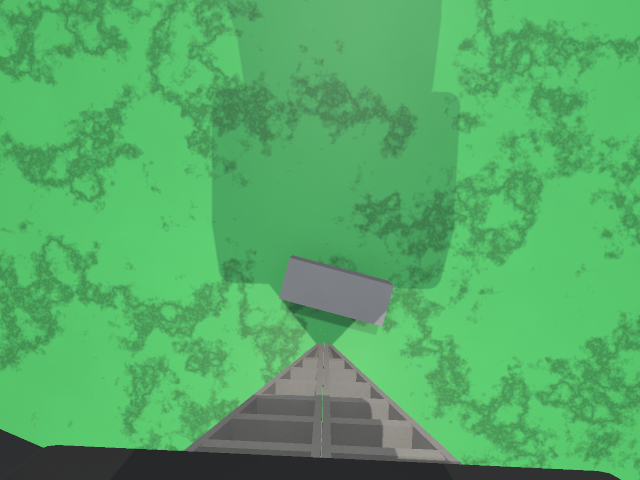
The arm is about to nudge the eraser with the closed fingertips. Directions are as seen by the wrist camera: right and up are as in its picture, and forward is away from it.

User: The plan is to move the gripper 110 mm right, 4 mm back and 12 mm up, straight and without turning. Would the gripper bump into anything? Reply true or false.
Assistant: false

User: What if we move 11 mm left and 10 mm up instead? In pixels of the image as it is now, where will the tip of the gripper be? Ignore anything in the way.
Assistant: (303, 330)

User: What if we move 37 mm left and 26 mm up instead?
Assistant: (252, 298)
